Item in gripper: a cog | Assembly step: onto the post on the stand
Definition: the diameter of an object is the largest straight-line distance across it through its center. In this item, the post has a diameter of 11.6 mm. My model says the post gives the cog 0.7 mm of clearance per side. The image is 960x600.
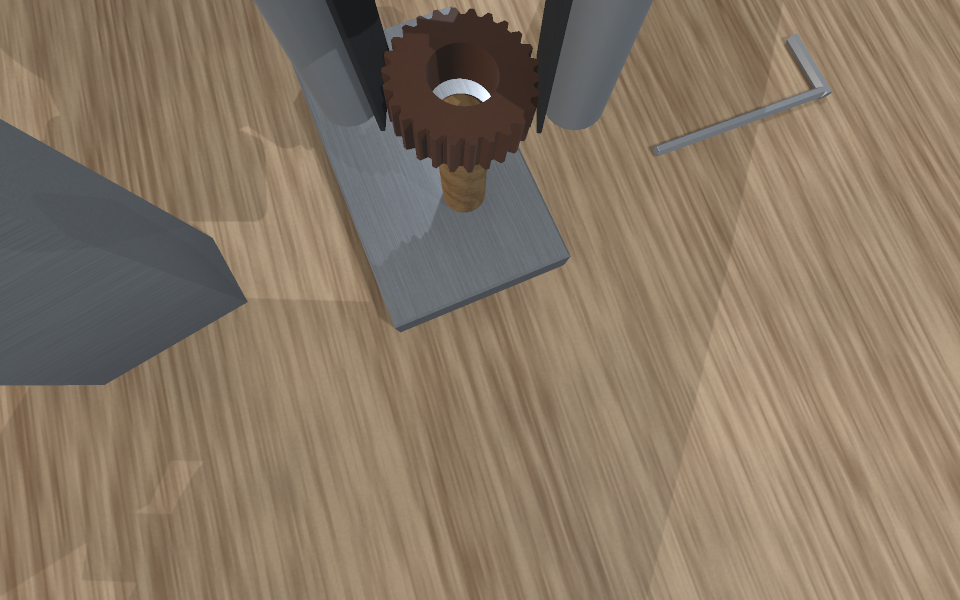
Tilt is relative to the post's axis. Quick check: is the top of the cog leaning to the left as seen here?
No.
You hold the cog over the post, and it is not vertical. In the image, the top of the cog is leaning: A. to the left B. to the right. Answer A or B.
B
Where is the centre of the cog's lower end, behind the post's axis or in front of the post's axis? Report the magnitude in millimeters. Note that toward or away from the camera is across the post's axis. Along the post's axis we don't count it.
Behind, 1.2 mm
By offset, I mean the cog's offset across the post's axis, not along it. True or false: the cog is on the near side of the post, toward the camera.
False
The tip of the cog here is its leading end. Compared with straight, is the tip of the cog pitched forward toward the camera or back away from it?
The tip is pitched forward toward the camera.
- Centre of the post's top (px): (460, 116)
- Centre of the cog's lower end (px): (461, 107)
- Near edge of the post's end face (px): (461, 138)
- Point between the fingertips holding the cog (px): (462, 93)
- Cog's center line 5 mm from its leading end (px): (462, 89)
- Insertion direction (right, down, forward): [-0.02, 0.19, 0.98]
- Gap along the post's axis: 1.1 mm
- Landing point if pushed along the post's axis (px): (461, 110)
